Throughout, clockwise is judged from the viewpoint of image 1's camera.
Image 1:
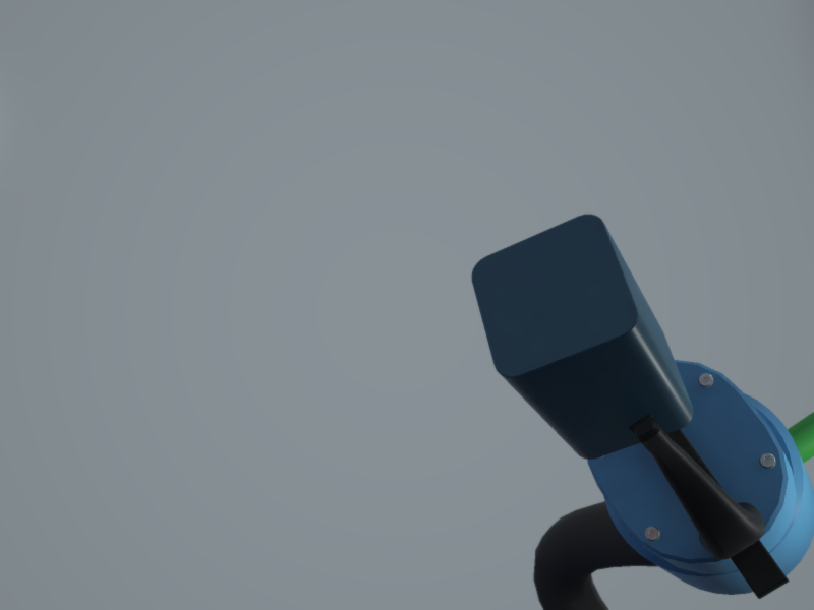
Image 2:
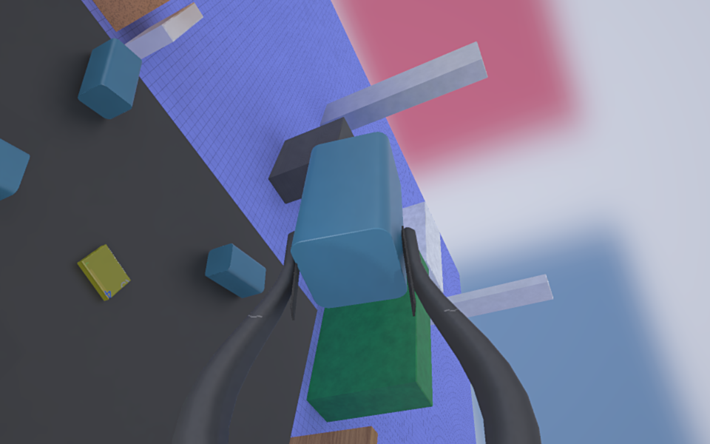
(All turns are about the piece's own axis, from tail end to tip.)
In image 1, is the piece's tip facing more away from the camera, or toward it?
toward

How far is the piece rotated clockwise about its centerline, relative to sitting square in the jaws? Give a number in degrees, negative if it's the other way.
+14

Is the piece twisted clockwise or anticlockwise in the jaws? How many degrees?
clockwise, 14 degrees
